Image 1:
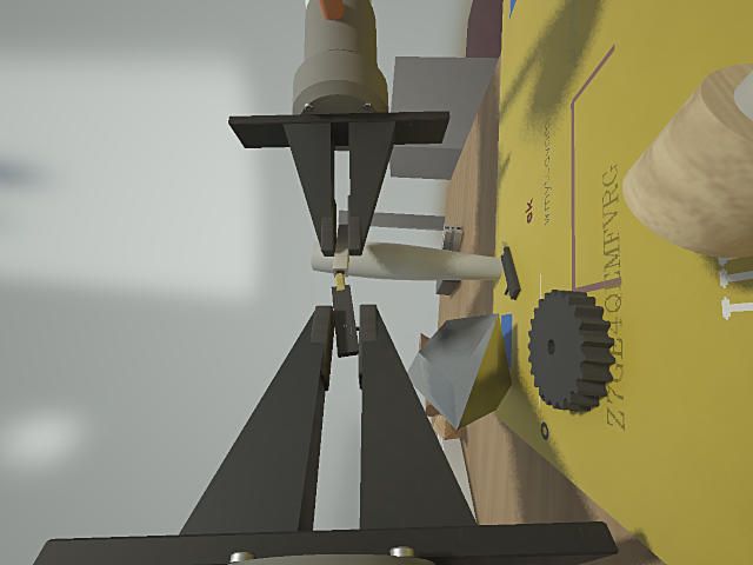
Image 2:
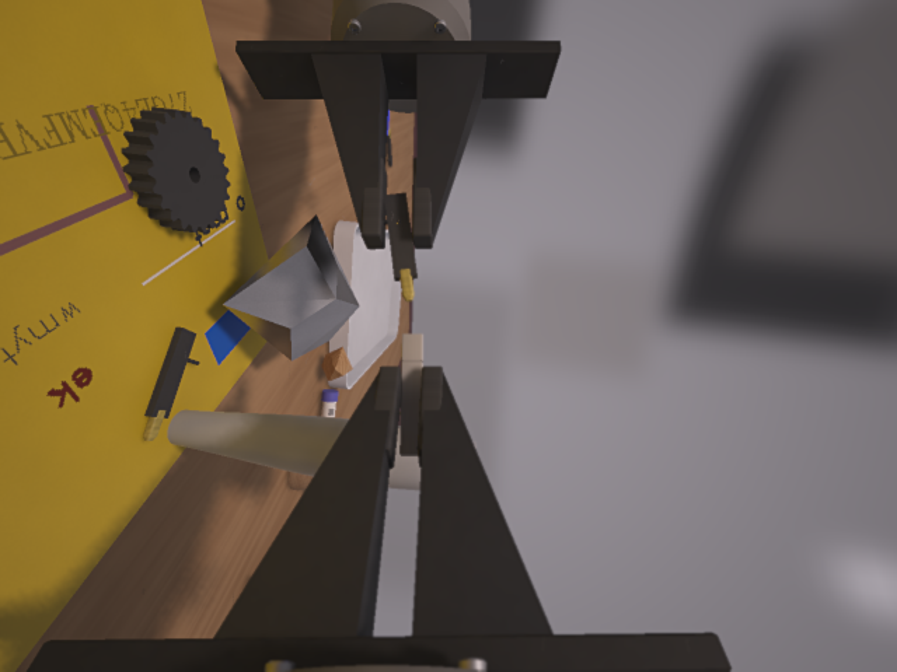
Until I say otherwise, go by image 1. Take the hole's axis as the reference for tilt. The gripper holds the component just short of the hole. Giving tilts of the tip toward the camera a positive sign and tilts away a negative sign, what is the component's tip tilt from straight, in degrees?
+2°
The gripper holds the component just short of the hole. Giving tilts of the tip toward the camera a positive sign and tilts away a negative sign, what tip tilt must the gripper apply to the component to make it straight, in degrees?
-2°
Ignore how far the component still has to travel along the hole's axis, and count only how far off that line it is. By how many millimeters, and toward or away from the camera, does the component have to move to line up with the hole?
9 mm away from the camera.
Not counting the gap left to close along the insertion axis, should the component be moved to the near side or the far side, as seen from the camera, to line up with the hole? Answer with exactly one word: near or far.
far
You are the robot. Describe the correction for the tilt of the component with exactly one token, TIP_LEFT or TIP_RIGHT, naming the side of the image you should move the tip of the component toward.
TIP_RIGHT
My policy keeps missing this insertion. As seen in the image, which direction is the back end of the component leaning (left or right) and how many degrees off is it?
Right, 9 degrees
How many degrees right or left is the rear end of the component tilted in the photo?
9° right.
